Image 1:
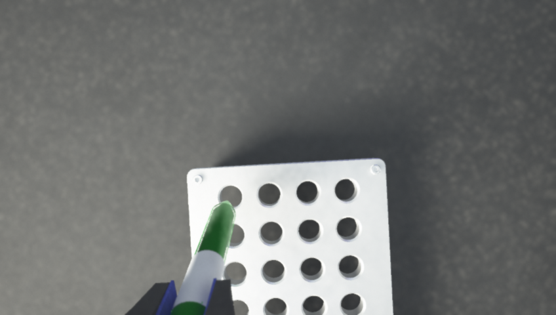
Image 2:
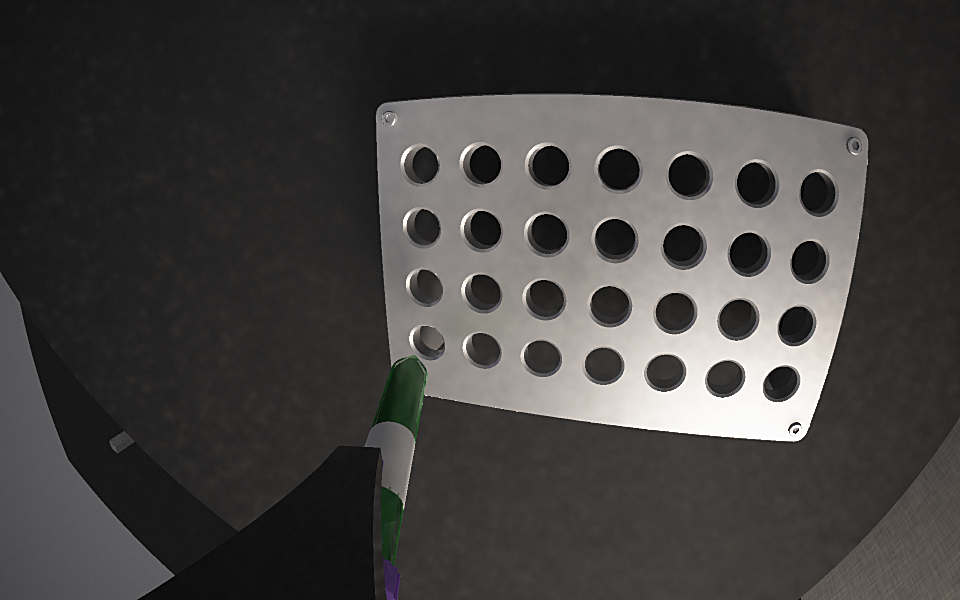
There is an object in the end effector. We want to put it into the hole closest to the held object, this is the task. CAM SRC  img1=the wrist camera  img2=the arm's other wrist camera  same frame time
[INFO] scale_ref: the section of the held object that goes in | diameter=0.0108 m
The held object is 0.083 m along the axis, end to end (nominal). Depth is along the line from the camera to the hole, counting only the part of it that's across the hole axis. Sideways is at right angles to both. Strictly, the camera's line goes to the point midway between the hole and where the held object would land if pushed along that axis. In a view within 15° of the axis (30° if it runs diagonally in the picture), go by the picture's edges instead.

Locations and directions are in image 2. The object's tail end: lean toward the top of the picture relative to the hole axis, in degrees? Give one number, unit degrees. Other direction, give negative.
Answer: -14
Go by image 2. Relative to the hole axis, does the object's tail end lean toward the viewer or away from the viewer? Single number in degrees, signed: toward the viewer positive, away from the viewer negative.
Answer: 13
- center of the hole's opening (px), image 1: (230, 197)
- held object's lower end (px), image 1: (226, 203)
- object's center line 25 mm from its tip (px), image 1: (216, 235)
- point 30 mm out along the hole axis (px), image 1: (218, 208)
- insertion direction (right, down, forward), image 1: [0.00, -0.01, 1.00]
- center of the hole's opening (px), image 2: (427, 342)
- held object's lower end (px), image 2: (413, 358)
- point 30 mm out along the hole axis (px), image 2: (382, 385)
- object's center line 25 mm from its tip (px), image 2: (401, 403)
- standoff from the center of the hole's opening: 12 mm
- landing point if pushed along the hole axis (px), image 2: (429, 342)
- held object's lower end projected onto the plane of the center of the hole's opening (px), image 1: (231, 198)
